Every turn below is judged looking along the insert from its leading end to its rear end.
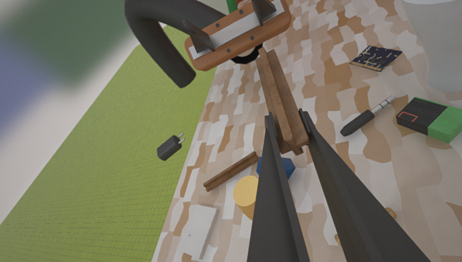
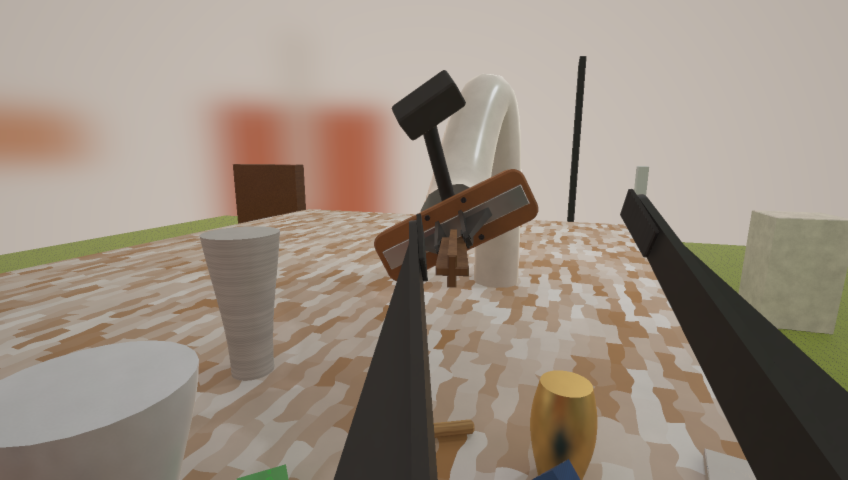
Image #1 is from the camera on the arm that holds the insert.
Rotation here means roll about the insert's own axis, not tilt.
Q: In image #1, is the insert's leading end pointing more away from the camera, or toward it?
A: away

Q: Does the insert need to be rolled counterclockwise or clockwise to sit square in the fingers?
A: counterclockwise

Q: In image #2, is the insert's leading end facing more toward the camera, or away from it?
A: toward
